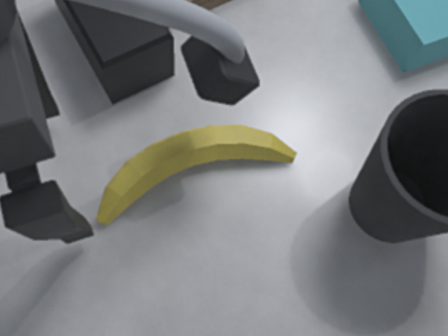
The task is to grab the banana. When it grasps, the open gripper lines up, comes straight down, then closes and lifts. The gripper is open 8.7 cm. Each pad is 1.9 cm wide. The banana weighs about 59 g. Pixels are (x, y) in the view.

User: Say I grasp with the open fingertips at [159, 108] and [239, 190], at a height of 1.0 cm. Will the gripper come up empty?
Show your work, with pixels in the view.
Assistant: Way in: clear.
The fingers overlap it by 1.5 cm from their tips.
Width at the pads: 4.0 cm
Once gripped, the pads press on it head-on.
Weight: about 59 g
Center of mass: [190, 157], 0.9 cm horizontally from the middle of where it's gripped
The pads can hold that.
Answer: No.
